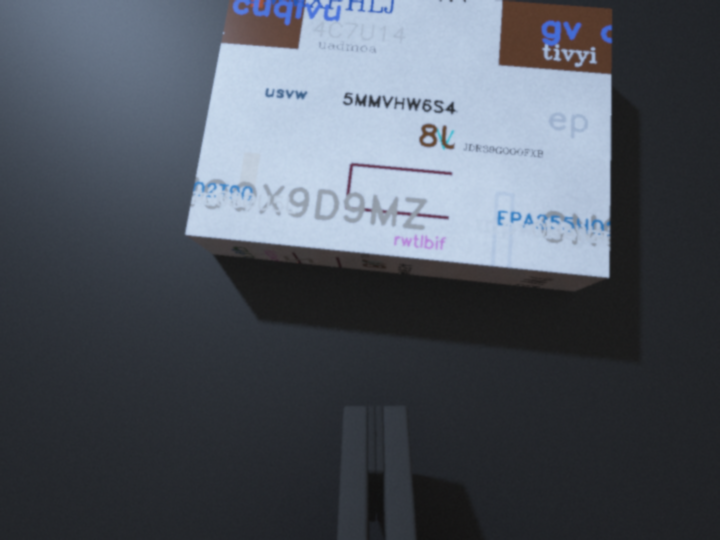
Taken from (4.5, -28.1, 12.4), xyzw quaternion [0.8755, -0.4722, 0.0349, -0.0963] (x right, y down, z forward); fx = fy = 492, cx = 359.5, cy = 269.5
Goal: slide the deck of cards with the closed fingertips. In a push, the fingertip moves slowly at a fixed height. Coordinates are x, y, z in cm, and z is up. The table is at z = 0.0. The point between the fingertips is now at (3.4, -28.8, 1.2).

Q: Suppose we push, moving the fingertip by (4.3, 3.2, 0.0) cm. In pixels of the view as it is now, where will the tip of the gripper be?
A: (361, 198)

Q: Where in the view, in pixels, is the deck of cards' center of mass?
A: (404, 136)

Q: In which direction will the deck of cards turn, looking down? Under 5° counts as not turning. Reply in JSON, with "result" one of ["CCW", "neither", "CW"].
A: {"result": "CW"}

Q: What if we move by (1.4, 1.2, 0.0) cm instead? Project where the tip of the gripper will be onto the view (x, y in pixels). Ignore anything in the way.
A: (365, 345)
